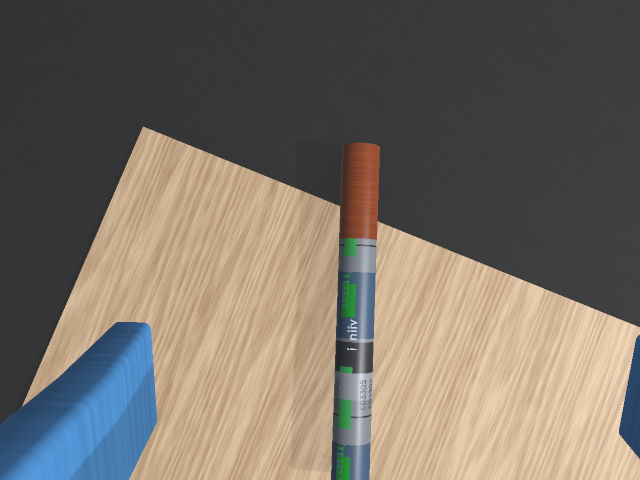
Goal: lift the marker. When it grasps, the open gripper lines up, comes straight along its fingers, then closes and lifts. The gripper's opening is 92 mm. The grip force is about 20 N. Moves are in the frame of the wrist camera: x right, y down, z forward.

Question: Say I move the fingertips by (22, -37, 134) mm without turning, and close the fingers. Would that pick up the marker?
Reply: Yes

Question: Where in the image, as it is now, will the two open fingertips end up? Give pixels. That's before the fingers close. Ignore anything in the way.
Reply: (294, 216) and (512, 220)
